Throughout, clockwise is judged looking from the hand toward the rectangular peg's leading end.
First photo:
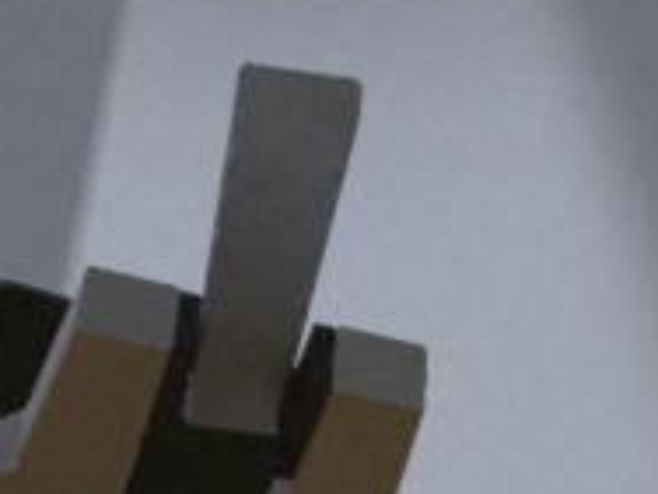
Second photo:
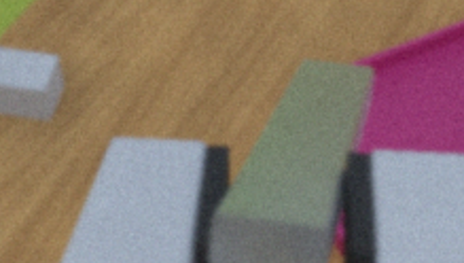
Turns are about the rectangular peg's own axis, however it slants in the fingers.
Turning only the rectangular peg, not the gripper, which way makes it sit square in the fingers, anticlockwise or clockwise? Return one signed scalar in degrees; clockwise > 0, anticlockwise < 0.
-3.0
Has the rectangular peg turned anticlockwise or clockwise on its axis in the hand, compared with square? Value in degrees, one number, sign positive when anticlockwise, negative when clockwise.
-3.0
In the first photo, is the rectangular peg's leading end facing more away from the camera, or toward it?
Toward
